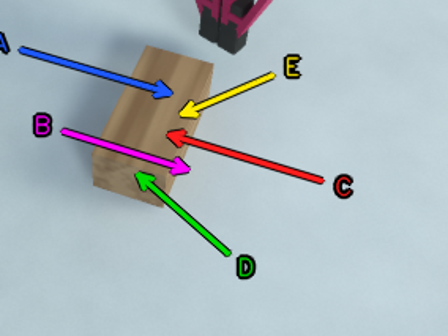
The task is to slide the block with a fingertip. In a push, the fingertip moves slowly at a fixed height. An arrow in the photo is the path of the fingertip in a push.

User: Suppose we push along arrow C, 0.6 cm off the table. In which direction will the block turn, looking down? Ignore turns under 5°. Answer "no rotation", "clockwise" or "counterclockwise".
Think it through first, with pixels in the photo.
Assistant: The push goes from [321, 180] to [169, 134].
In the photo, it goes mostly left.
The center of mass is at [154, 123]. Projected to the push's height, it's at [154, 130].
The push's line passes through the center of mass.
Pushing left, through the center of mass, slides it with almost no turn.
Answer: no rotation
